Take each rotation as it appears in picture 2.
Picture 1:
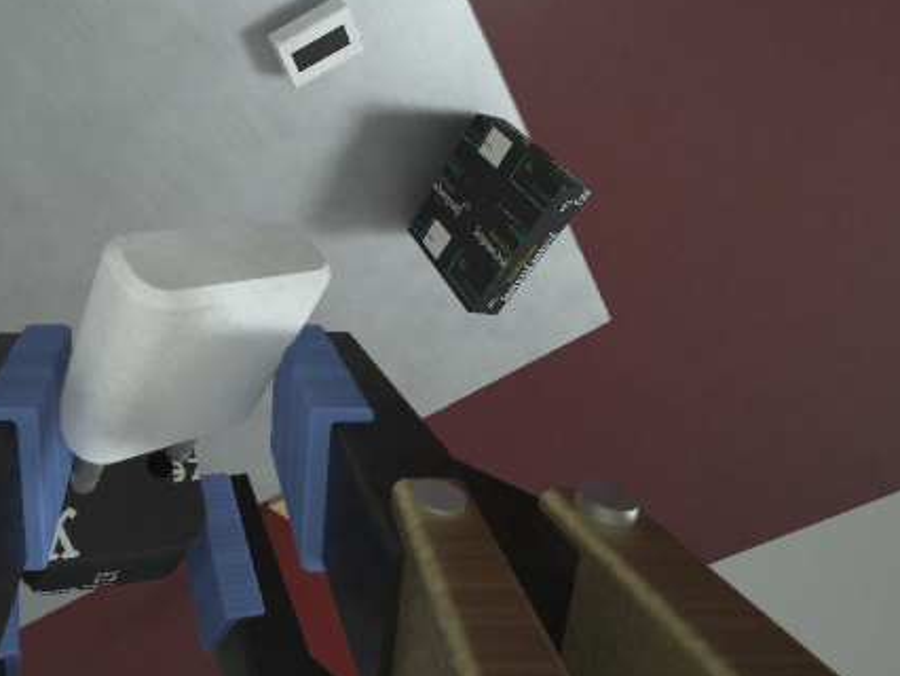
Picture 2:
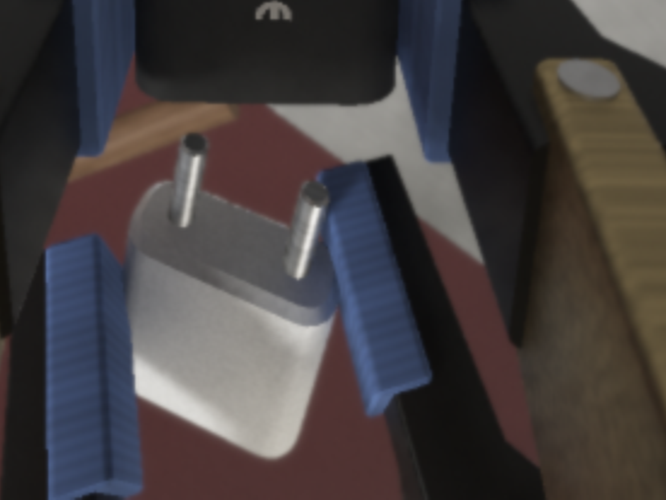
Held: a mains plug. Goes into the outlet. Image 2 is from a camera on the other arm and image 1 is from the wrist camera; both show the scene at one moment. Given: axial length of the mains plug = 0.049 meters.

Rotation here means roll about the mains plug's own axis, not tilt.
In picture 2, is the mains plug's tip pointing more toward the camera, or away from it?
Toward

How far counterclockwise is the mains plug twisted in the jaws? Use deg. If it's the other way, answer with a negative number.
-29

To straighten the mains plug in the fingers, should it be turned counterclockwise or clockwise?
Counterclockwise
